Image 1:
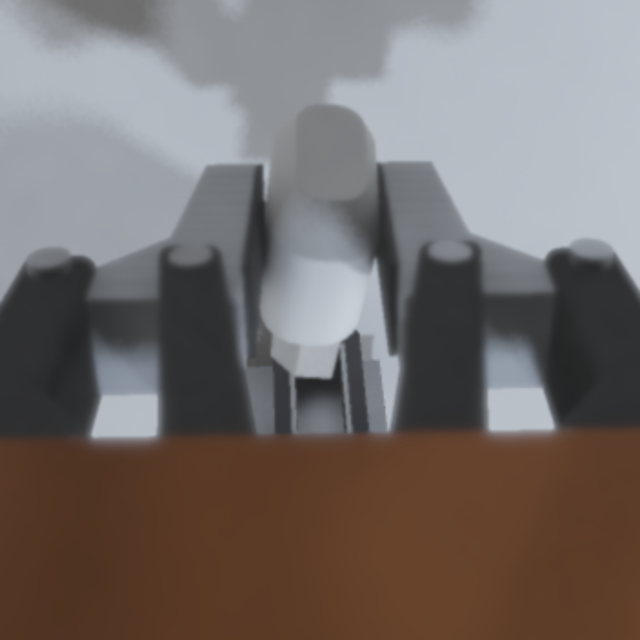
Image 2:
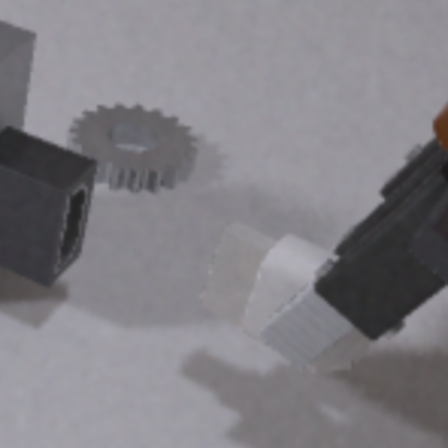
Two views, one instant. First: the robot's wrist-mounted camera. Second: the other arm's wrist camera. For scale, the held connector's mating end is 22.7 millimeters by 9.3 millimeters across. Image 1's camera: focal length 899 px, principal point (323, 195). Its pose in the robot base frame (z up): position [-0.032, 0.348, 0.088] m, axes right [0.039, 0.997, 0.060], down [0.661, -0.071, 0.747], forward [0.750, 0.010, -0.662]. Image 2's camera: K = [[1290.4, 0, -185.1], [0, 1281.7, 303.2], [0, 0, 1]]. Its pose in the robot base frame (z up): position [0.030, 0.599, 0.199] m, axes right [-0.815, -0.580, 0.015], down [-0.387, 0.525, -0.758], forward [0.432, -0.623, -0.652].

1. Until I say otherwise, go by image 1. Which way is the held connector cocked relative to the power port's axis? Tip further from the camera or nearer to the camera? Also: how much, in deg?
0°

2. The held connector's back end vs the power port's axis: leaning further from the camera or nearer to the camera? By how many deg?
0°

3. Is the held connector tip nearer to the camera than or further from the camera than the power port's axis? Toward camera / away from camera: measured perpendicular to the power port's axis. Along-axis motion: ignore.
nearer

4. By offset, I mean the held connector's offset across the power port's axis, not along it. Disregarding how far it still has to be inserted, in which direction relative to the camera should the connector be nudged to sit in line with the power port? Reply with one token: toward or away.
away

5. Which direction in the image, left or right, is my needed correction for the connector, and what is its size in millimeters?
Right, 2.9 mm

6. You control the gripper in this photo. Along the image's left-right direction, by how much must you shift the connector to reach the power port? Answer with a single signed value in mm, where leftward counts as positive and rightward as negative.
-2.9 mm

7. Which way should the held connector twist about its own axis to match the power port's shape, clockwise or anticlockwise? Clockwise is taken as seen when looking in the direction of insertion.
anticlockwise

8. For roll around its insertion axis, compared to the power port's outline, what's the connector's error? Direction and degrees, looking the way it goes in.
Clockwise 3°

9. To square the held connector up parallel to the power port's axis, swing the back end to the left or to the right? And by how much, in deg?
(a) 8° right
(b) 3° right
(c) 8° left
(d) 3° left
c

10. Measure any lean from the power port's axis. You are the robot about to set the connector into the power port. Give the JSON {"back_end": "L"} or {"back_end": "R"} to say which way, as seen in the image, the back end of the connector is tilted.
{"back_end": "R"}
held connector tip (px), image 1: (300, 315)
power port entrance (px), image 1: (320, 398)
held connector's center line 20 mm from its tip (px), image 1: (315, 236)
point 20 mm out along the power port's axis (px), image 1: (318, 344)
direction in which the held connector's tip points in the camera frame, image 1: [-0.12, 0.66, 0.74]
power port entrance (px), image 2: (72, 225)
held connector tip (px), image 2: (220, 260)
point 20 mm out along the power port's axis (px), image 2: (144, 255)
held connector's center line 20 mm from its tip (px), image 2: (295, 298)
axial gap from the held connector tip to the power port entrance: 0.0375 m
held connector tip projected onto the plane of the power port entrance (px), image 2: (81, 202)
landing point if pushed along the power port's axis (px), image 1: (305, 425)

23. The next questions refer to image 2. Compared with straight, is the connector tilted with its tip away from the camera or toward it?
It's tilted with its tip away from the camera.

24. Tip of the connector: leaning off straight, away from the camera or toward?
Away
